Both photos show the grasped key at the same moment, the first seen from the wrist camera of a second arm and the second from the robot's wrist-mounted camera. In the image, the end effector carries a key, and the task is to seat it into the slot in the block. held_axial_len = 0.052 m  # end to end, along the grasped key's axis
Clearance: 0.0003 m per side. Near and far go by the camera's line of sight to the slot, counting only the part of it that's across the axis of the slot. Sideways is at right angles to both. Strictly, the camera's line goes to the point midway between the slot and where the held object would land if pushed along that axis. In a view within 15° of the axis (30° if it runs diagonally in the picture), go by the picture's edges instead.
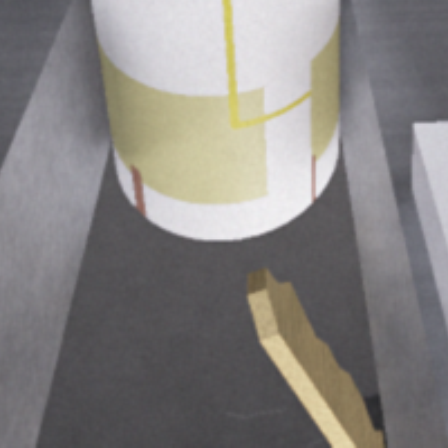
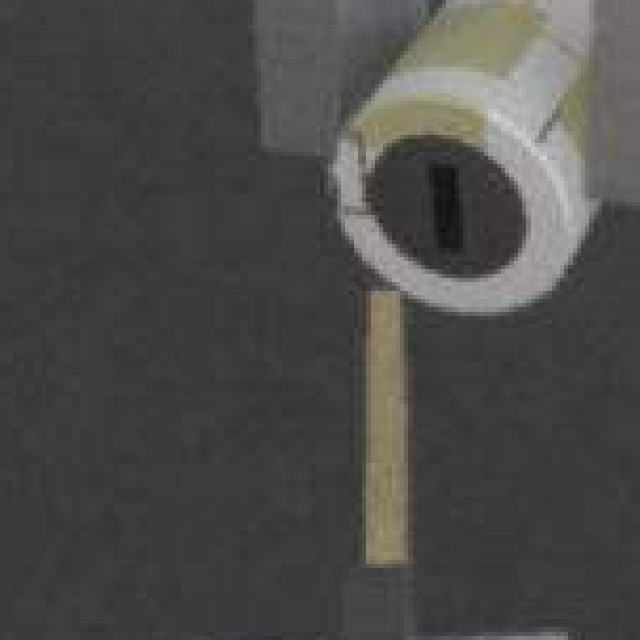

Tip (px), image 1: (256, 281)
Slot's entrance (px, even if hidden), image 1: (227, 144)
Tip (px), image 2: (389, 313)
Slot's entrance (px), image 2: (446, 208)
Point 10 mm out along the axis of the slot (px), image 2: (399, 279)
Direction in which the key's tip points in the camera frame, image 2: [-0.05, -0.58, 0.81]
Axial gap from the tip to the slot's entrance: 17 mm
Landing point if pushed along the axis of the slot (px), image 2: (470, 189)
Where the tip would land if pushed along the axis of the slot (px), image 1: (250, 162)
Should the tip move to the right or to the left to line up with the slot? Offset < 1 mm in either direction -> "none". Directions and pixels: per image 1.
Left
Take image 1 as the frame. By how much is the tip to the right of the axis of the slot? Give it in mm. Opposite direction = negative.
2
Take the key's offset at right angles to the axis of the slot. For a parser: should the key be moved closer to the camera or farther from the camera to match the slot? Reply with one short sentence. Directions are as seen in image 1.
It should be moved farther from the camera.
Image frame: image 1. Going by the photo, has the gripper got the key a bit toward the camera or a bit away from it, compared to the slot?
A bit toward the camera, 2 mm.
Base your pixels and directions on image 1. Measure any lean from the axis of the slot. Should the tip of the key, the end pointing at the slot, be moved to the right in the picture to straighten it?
Yes
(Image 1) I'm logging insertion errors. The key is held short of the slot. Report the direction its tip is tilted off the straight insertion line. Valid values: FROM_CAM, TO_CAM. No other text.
FROM_CAM
